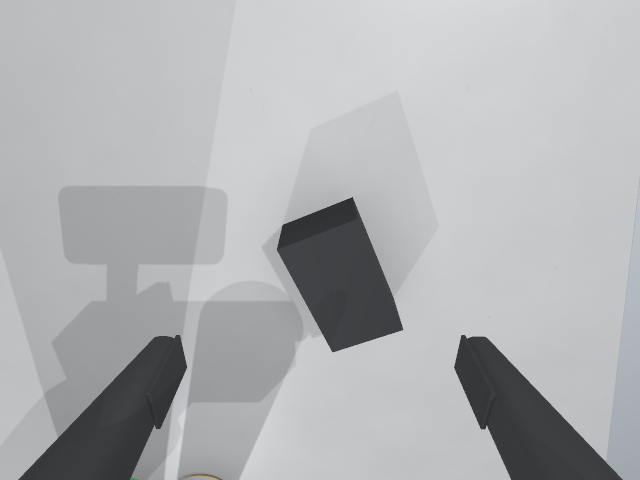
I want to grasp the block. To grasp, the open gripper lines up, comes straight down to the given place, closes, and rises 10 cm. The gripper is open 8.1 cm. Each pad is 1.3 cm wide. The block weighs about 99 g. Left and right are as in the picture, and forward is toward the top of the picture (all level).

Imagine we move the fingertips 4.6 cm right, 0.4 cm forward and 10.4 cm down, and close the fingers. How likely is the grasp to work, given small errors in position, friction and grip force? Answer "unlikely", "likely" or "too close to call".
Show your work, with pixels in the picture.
Open fingertips: [330, 208] and [477, 208]
Their height above the table: 1.2 cm
Way in: a finger hits the block at [331, 228].
Answer: unlikely
